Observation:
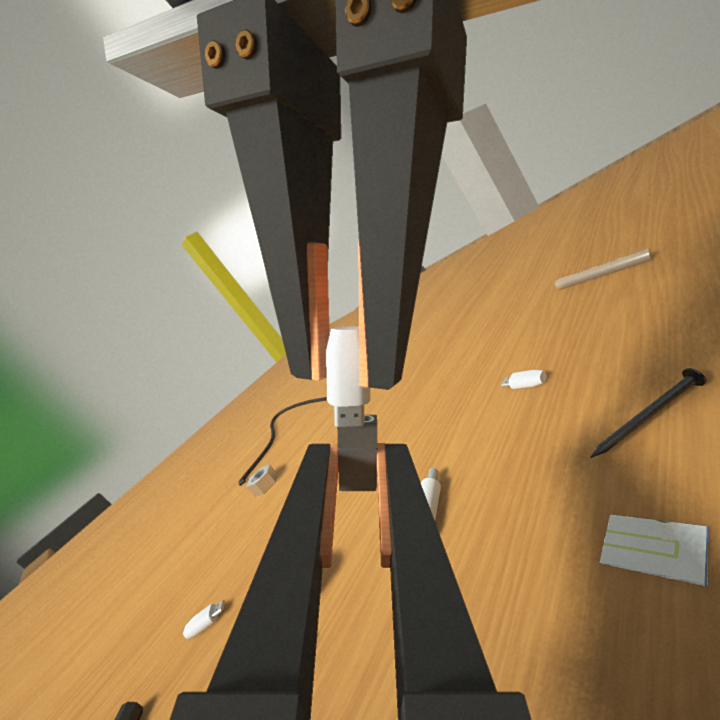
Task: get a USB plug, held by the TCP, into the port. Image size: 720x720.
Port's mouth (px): (357, 418)
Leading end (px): (349, 425)
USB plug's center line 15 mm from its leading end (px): (348, 373)
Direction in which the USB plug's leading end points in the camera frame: [0.00, 0.97, 0.24]
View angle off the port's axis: 62 degrees
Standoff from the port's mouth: 0 mm
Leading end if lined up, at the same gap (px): (357, 417)
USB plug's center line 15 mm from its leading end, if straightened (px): (348, 375)
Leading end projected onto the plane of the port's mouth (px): (349, 425)
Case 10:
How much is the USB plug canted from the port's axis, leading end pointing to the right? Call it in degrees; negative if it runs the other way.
0
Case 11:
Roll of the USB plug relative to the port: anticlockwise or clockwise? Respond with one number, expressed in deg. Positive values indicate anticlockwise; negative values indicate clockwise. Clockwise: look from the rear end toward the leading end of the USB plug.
5
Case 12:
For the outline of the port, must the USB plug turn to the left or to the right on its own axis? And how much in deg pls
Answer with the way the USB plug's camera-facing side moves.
Left, 5 degrees
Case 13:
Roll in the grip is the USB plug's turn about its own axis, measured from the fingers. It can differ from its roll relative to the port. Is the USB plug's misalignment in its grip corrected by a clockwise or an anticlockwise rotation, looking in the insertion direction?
Clockwise
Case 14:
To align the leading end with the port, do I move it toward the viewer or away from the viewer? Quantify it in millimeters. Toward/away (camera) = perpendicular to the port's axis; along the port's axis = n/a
Away, 4 mm
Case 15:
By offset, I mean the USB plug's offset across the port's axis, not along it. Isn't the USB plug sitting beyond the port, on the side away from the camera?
No
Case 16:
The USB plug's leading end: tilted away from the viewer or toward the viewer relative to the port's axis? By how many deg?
Toward, 6 degrees
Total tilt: 6 degrees
